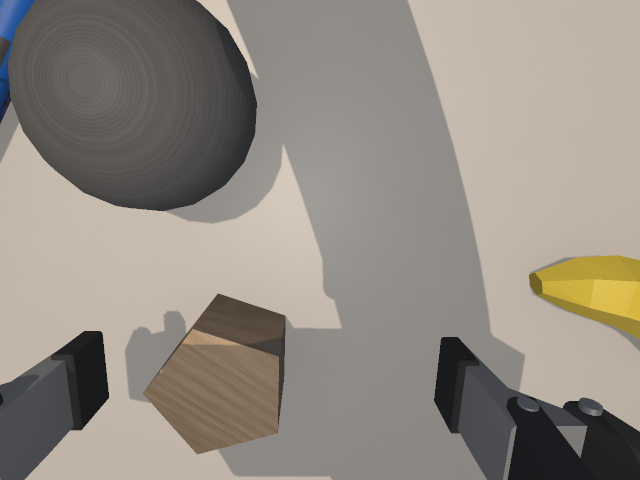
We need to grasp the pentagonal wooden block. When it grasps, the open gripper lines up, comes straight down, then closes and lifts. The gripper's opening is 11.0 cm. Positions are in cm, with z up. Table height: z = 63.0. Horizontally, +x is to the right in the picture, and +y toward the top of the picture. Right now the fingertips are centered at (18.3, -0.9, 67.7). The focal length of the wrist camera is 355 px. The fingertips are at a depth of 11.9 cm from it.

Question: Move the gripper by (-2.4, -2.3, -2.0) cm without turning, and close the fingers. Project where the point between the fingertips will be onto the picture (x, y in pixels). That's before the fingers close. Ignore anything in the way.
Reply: (221, 391)

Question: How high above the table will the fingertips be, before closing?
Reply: 2.6 cm

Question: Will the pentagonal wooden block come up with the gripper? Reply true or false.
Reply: true

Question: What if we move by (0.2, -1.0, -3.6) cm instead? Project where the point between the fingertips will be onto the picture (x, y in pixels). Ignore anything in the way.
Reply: (287, 341)

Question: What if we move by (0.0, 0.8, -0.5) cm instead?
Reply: (275, 337)

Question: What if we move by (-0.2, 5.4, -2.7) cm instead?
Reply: (271, 198)

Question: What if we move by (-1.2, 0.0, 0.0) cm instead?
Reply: (238, 368)

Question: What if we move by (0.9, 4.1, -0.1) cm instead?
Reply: (300, 247)

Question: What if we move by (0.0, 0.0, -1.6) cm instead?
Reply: (278, 343)
